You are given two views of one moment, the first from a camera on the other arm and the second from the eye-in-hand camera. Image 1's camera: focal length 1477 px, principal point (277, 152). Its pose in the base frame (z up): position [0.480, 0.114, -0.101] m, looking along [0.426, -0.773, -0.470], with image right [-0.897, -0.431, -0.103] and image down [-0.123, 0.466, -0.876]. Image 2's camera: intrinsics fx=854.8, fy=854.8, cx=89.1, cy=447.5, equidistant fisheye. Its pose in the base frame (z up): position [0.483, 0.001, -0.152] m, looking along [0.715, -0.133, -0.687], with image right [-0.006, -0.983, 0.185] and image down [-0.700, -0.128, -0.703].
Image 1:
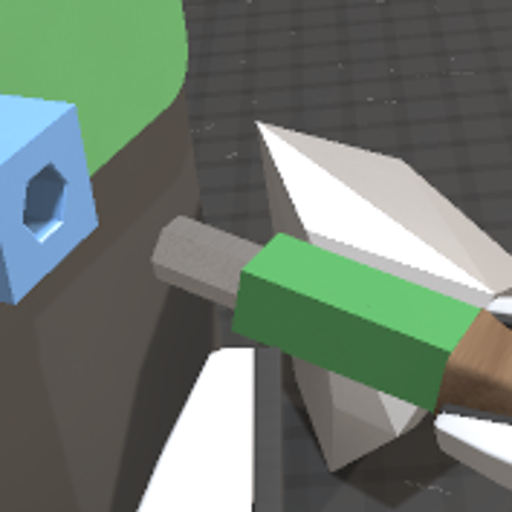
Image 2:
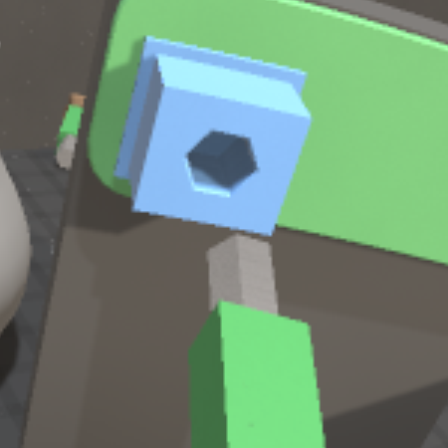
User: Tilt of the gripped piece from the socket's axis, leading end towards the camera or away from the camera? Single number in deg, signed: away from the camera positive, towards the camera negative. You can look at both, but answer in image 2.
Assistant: -11.0
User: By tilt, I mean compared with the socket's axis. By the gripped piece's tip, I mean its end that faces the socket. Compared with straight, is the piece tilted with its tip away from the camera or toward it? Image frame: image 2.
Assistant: It's tilted with its tip toward the camera.
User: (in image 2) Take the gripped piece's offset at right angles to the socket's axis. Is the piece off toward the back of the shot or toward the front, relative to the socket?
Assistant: Toward the back
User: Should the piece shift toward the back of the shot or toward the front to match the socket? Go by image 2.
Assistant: Toward the front
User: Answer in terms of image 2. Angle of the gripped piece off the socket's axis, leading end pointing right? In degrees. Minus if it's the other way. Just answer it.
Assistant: 7.1
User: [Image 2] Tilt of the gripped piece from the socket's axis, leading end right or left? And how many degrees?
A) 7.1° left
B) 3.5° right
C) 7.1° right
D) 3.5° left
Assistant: C
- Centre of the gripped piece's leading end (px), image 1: (167, 246)
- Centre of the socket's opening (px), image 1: (45, 202)
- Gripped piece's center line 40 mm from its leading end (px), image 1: (438, 352)
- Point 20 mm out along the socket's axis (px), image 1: (169, 223)
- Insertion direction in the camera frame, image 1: [-0.90, -0.12, 0.43]
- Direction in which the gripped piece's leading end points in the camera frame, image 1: [-0.89, -0.32, 0.32]
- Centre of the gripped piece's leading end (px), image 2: (240, 258)
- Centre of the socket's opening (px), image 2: (221, 164)
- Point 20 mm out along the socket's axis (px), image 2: (242, 232)
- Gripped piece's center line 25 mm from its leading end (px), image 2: (253, 413)
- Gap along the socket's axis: 17.9 mm
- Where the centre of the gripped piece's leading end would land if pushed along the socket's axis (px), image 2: (222, 195)
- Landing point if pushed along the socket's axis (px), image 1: (57, 227)
